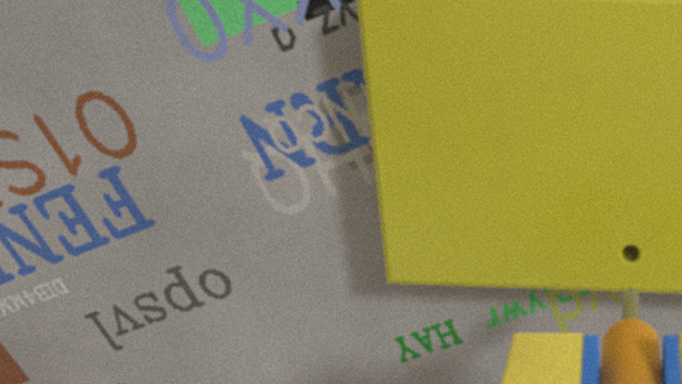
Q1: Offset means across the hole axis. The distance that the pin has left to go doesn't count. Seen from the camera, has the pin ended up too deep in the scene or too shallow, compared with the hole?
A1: Too deep
